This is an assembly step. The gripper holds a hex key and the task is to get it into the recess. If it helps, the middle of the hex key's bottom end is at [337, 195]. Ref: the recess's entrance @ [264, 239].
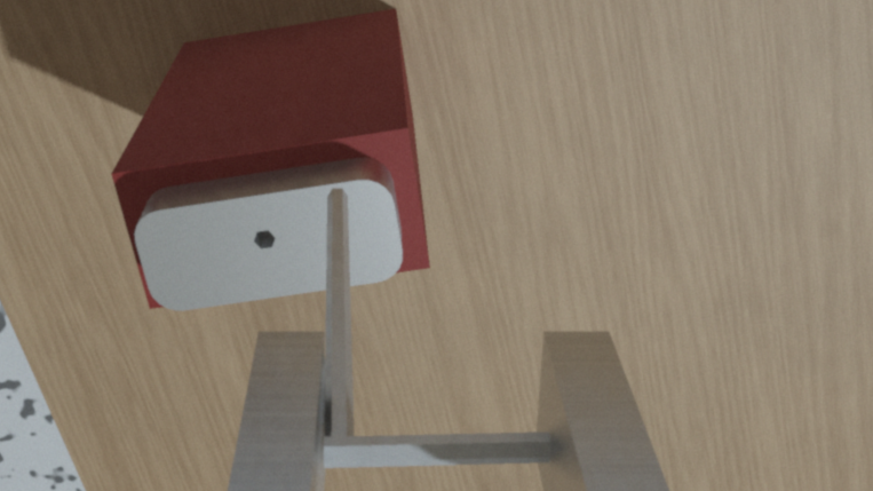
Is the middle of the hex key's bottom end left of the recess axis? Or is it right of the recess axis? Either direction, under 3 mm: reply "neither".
Right

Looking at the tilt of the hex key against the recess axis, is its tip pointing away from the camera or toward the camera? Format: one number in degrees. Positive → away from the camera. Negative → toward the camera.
-1

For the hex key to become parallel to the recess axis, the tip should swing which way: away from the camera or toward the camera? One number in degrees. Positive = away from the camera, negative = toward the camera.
1

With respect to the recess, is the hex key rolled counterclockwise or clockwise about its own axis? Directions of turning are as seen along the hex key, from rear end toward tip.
Clockwise

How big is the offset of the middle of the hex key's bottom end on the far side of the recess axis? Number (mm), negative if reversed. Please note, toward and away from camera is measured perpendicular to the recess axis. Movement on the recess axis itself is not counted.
-16.9

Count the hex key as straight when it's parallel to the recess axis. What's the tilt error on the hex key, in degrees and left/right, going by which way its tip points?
2° left

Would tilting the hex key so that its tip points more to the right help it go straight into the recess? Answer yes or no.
yes
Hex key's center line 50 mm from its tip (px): [338, 322]
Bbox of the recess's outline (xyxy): [254, 230, 275, 248]
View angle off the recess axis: 27°
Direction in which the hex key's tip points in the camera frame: [-0.04, -0.43, 0.90]
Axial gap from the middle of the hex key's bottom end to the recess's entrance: 9.1 mm
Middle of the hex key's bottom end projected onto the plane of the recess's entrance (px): [338, 178]
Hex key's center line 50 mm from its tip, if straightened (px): [329, 317]
